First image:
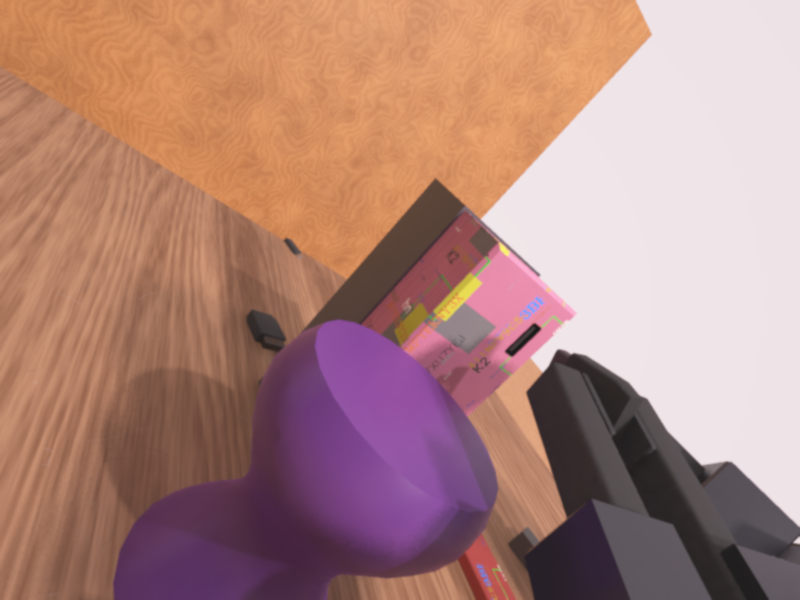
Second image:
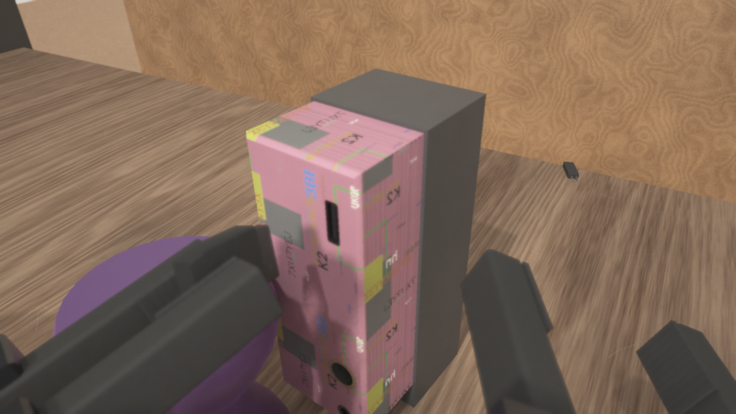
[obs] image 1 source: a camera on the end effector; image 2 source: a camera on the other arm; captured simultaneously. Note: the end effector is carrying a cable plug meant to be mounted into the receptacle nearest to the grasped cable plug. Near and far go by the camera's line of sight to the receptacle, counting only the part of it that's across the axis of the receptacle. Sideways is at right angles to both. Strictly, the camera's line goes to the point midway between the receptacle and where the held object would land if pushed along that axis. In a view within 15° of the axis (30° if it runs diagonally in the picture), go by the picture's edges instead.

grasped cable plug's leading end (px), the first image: x=551, y=369
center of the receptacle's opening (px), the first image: x=523, y=340
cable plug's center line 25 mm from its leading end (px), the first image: x=610, y=413
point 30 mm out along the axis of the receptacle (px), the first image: x=563, y=391
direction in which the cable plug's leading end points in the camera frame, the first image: [-0.43, -0.40, 0.81]
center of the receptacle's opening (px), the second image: x=332, y=223
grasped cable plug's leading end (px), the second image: x=268, y=250
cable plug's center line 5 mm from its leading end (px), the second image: x=256, y=257
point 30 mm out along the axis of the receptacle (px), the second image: x=261, y=272
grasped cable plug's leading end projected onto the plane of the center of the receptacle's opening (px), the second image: x=322, y=214
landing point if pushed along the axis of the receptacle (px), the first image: x=520, y=331
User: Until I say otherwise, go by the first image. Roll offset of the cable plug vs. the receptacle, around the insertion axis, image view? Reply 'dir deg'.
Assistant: ccw 17
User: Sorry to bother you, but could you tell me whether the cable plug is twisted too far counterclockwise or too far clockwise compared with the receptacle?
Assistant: Counterclockwise
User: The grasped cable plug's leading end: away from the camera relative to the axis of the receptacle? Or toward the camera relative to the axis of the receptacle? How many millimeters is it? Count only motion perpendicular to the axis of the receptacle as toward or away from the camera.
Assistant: toward, 4 mm
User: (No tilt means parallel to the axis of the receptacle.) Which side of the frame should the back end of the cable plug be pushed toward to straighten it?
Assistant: Left
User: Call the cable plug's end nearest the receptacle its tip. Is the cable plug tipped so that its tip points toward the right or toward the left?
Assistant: Its tip points toward the left.
